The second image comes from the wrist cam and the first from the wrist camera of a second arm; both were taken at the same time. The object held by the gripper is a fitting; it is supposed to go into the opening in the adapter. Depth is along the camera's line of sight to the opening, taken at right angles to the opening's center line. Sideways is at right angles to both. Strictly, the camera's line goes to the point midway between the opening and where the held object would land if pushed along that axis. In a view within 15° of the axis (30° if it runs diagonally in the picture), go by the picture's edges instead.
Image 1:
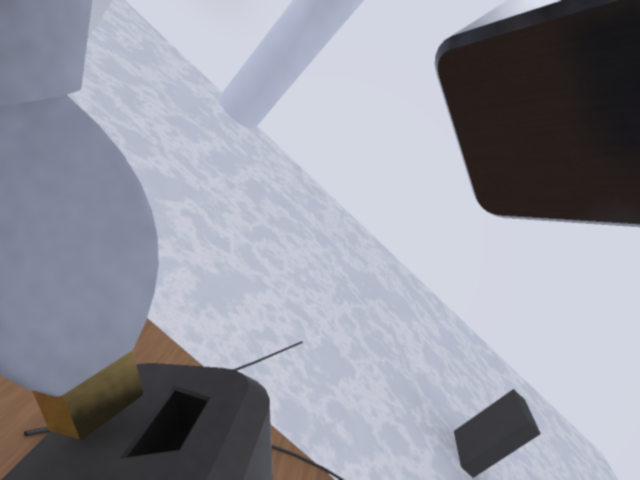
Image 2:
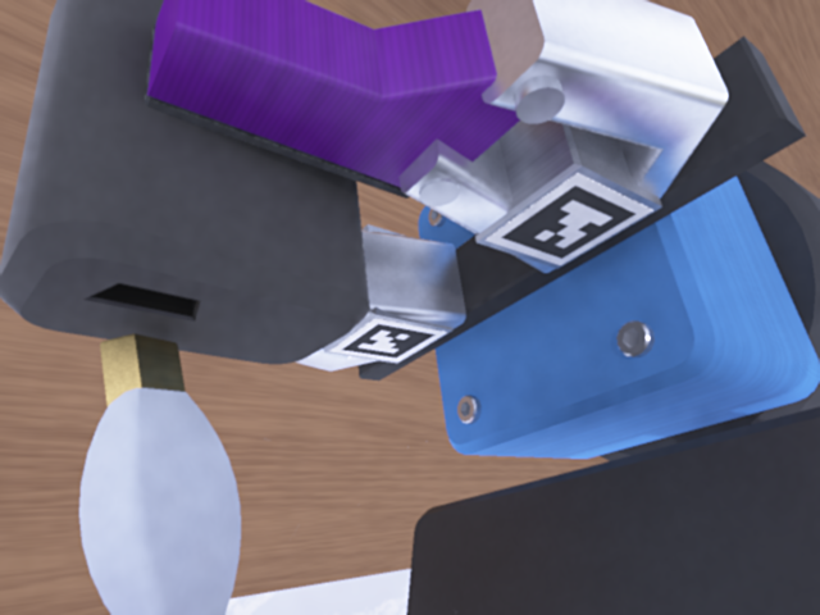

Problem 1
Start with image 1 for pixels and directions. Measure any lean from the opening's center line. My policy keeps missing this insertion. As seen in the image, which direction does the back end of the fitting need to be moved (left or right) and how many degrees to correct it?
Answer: Right, 6 degrees

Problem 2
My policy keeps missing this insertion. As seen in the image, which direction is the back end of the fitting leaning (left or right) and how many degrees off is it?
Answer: Left, 6 degrees

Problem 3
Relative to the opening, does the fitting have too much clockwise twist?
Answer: Yes.

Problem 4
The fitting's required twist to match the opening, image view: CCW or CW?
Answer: CCW

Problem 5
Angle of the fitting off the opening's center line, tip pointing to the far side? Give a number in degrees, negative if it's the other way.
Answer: +10

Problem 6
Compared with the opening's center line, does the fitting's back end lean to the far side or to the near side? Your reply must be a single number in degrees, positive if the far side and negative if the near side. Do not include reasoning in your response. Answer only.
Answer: -10
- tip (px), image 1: [104, 409]
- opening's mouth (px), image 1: [173, 419]
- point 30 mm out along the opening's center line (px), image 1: [135, 82]
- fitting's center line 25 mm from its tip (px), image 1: [12, 136]
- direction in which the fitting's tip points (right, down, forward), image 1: [0.02, 0.89, 0.46]
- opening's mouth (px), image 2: [151, 301]
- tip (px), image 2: [144, 342]
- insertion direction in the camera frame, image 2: [-0.12, -0.90, 0.42]
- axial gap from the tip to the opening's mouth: 1.8 mm
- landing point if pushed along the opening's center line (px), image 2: [145, 326]
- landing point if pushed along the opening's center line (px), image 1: [107, 425]
